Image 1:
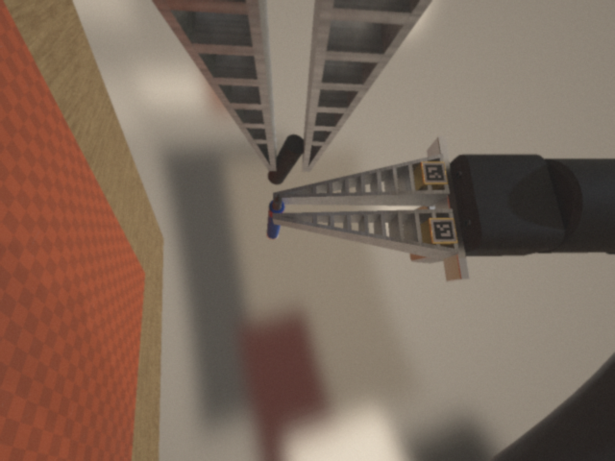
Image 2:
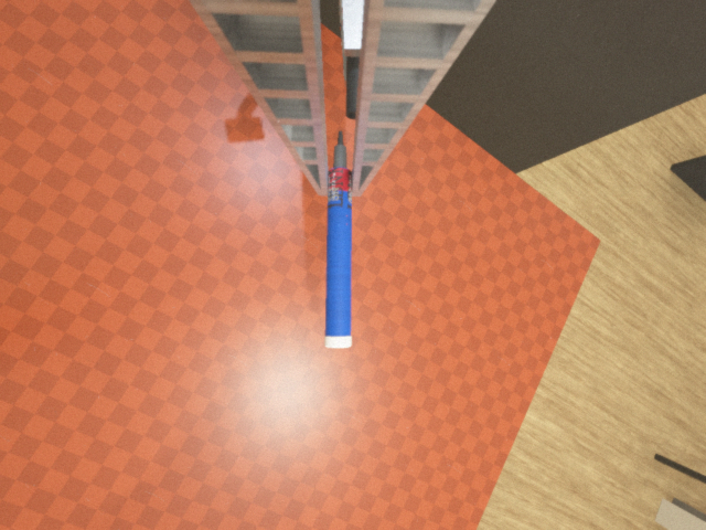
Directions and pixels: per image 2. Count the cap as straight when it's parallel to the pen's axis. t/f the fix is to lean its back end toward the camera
false
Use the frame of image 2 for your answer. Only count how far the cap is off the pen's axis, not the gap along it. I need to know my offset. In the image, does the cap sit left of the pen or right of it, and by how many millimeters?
Right of it, 7 mm
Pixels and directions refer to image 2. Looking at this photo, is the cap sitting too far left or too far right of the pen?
It's sitting too far right.
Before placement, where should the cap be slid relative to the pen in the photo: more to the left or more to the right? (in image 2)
It should be slid more to the left.
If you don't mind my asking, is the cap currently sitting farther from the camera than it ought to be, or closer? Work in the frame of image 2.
farther
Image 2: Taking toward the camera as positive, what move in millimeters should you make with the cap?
2 mm
